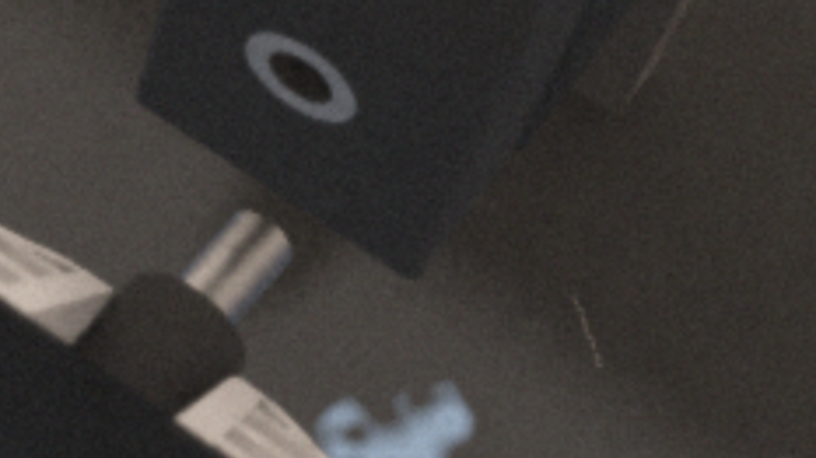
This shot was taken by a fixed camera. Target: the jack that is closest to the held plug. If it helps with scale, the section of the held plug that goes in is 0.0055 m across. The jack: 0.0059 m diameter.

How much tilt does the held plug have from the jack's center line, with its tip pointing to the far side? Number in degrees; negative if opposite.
+8
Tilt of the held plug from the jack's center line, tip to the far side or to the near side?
far side
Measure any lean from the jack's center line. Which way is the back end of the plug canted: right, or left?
It's canted left.
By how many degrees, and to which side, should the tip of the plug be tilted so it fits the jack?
3° to the left
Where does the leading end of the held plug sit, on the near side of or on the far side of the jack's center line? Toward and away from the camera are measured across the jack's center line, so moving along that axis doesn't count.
near side
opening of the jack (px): [300, 77]
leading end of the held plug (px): [266, 232]
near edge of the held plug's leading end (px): [275, 221]
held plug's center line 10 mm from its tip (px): [191, 317]
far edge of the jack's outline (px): [290, 90]
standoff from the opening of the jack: 12.7 mm
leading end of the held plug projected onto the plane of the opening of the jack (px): [359, 111]
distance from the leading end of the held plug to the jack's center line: 5.3 mm
